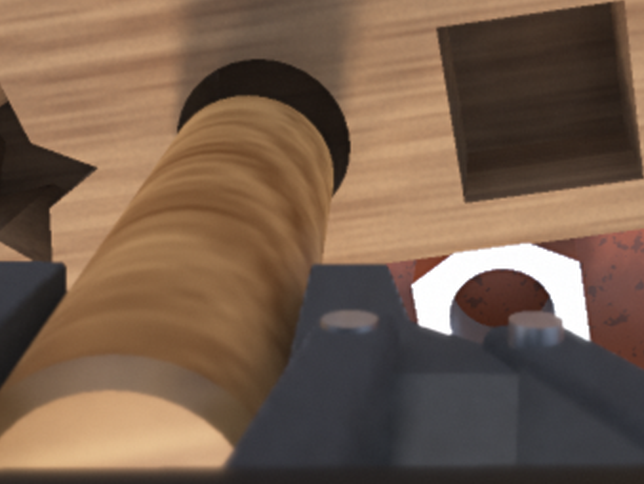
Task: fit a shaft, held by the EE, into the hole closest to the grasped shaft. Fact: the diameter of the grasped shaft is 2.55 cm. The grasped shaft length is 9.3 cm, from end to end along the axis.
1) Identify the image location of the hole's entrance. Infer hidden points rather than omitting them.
(263, 144)
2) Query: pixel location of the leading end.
(252, 172)
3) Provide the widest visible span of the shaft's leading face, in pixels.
139 px
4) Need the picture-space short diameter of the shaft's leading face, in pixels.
130 px
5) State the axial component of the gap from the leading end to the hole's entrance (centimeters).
0.11 cm
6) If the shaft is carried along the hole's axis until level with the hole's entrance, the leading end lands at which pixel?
(253, 170)
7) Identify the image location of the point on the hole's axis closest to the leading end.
(262, 146)
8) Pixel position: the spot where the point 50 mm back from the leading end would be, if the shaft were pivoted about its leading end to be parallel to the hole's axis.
(165, 309)
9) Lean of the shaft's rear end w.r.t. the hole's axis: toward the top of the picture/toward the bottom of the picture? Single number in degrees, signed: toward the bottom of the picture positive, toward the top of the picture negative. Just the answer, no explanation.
-1.6
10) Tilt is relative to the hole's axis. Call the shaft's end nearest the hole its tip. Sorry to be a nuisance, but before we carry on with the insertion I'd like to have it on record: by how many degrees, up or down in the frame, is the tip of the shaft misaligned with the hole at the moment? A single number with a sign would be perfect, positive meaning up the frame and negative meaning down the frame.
-1.6°
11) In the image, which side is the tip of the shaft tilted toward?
Left
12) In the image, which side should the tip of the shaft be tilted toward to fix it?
Right
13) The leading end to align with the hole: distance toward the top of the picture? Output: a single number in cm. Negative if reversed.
0.43
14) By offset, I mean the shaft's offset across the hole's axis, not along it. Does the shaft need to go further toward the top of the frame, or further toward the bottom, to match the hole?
Further toward the top
